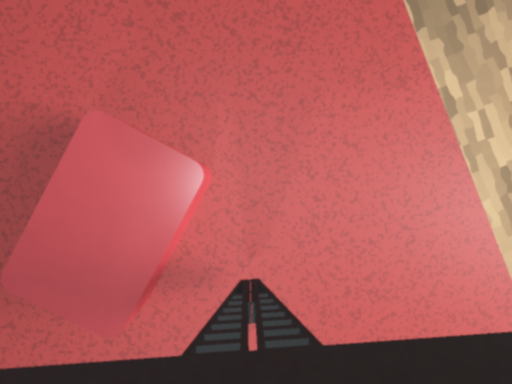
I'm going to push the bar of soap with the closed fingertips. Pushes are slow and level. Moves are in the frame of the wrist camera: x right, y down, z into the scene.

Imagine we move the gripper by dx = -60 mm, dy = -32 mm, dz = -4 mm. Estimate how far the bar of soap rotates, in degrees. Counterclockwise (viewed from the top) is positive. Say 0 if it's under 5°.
0

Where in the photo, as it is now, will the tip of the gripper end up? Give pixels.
(123, 224)

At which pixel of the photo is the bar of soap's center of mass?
(119, 221)
